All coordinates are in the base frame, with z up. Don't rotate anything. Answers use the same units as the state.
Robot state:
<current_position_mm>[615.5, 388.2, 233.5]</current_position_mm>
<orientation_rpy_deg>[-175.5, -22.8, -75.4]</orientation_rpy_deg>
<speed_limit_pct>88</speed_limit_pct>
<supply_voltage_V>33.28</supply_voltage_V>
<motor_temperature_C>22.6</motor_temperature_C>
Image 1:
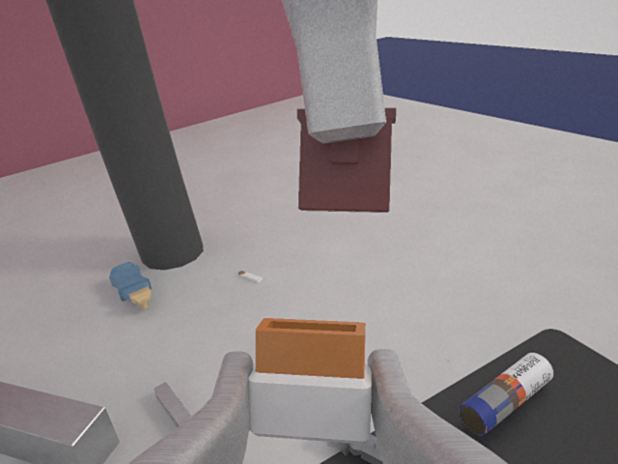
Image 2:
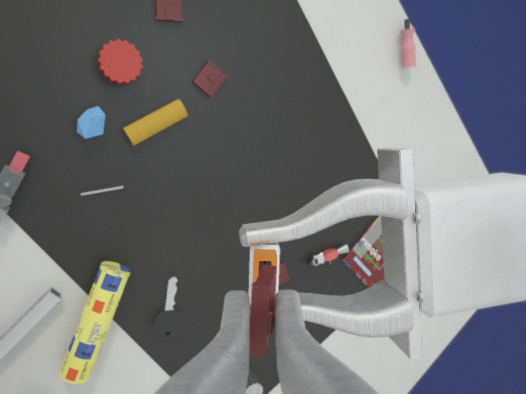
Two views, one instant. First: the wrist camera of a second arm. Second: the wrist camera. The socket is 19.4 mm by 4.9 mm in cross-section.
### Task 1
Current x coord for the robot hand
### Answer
615.5
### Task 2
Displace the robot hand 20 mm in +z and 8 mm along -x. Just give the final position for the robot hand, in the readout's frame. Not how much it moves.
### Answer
[607.5, 388.2, 253.5]
